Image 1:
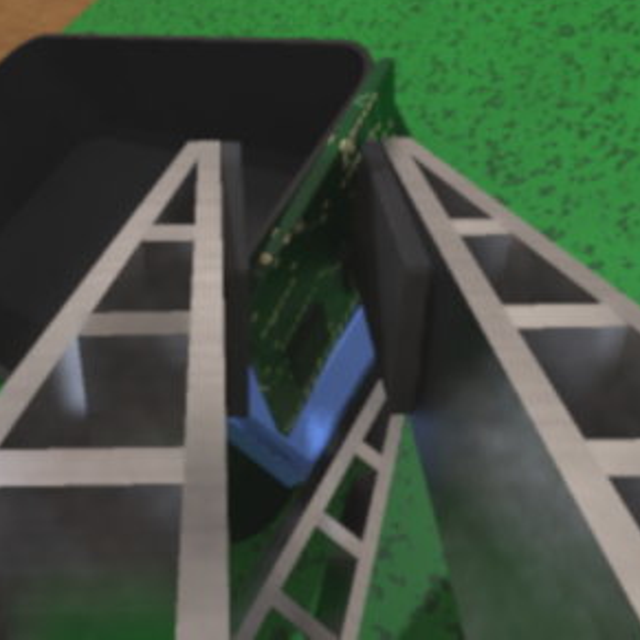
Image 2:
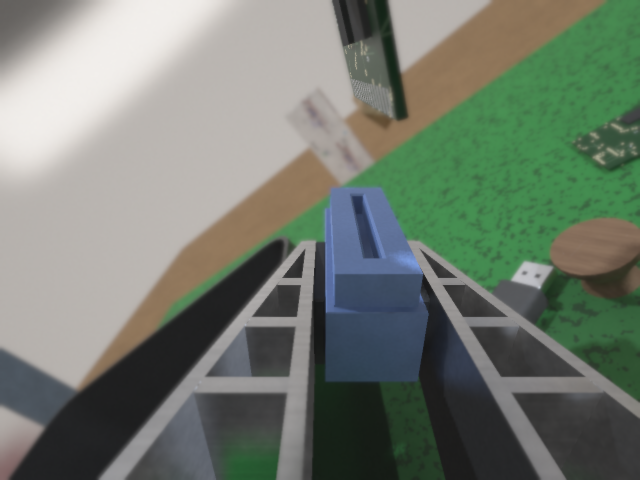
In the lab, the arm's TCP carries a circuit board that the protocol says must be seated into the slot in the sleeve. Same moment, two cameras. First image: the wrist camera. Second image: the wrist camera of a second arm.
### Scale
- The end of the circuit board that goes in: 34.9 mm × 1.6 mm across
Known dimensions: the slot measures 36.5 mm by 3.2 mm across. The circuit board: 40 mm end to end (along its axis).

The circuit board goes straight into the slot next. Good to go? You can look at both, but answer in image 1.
Not yet. Tilt the circuit board's tail end 15° right and 8° down in the image, pivoting on its leading end. Roll it 4° clockwise, as seen from its tail end. Shift the circuit board 7.3 mm right and 8.9 mm up in the image. Then slide it straight in.
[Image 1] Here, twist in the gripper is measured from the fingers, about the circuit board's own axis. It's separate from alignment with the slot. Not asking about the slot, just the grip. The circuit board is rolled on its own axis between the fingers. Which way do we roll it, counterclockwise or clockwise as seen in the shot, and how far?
Counterclockwise, 33°
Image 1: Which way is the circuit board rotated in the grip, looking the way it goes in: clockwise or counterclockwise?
clockwise
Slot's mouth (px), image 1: (345, 314)
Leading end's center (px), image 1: (340, 324)
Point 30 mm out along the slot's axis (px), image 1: (390, 256)
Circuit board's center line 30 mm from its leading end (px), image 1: (325, 219)
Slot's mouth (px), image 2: (364, 218)
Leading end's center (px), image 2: (374, 105)
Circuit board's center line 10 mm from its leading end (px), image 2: (360, 40)
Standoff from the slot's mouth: 25.8 mm
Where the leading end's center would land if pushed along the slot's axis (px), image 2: (366, 240)
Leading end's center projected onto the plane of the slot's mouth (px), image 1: (308, 364)
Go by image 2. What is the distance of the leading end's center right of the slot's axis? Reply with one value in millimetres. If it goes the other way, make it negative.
0.8
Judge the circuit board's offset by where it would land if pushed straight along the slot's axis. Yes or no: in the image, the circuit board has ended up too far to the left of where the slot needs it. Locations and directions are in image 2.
No
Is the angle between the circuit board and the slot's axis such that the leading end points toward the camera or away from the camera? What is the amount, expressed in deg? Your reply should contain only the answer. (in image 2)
Away, 5°
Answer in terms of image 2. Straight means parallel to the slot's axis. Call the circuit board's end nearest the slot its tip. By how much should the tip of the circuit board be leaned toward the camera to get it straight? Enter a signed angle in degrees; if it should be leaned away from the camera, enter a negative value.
5°
